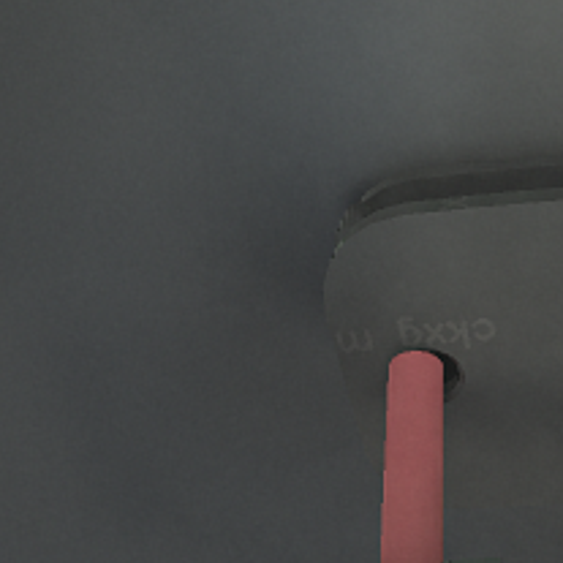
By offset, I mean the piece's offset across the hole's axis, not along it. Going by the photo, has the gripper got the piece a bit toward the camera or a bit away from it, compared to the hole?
A bit toward the camera, 3 mm.

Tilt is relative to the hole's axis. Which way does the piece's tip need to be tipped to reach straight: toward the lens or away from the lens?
Away from the lens, by 16°.

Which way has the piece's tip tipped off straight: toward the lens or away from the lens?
Toward the lens, by 16°.

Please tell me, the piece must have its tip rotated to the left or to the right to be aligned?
To the right.

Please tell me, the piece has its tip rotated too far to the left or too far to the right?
Too far to the left.

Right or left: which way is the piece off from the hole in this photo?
It's off to the left.

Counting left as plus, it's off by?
3 mm

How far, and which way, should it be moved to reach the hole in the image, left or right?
3 mm right
